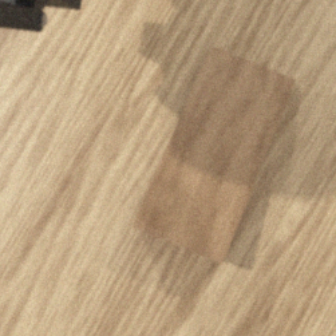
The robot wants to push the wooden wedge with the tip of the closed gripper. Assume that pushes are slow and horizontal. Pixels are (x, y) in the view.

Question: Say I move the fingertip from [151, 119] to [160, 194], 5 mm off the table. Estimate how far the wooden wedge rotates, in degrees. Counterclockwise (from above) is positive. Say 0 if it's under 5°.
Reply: 14
